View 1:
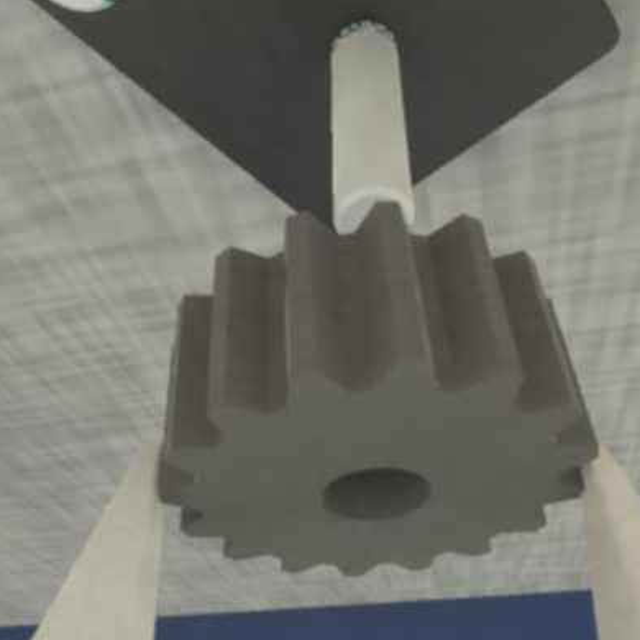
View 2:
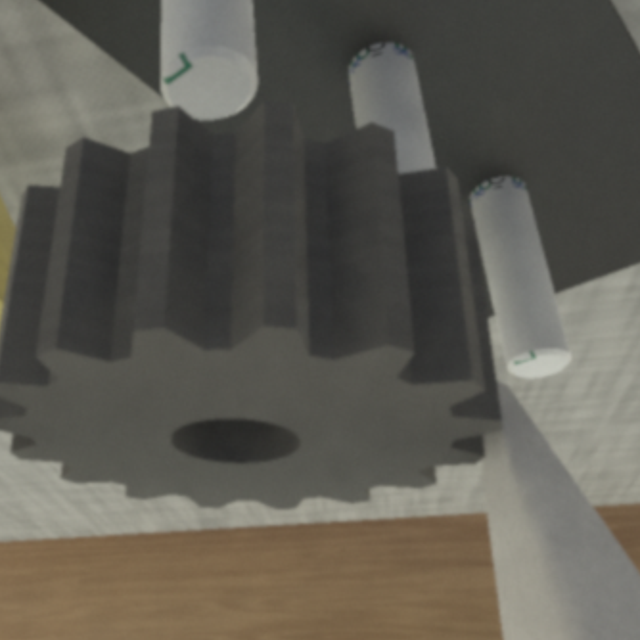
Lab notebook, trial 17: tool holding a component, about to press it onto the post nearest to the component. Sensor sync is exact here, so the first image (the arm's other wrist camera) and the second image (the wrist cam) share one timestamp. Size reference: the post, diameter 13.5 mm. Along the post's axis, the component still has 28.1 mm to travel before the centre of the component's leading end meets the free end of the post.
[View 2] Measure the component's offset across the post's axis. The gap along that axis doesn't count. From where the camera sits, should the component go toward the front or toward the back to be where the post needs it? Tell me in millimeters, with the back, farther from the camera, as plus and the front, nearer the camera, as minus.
-1 mm
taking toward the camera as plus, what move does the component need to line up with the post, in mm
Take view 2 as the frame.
+1 mm
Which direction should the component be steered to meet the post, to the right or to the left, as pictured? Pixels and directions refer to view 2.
It should be steered to the left.
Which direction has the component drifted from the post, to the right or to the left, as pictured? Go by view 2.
It has drifted to the right.
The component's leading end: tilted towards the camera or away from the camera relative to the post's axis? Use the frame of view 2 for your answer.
towards
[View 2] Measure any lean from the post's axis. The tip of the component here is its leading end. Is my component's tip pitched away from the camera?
No.
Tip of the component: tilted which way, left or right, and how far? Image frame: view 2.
3° to the right
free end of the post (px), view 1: [373, 222]
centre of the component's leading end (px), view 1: [360, 352]
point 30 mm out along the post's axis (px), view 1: [382, 365]
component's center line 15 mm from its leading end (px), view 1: [369, 438]
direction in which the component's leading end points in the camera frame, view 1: [-0.04, -0.82, 0.57]
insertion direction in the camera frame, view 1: [0.01, -0.84, 0.54]
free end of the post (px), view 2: [209, 89]
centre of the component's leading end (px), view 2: [238, 259]
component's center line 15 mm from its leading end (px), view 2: [236, 370]
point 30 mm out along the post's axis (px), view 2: [213, 268]
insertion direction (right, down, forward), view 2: [0.01, -0.87, 0.49]
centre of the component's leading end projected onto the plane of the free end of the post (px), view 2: [231, 93]
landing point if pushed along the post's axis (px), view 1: [355, 219]
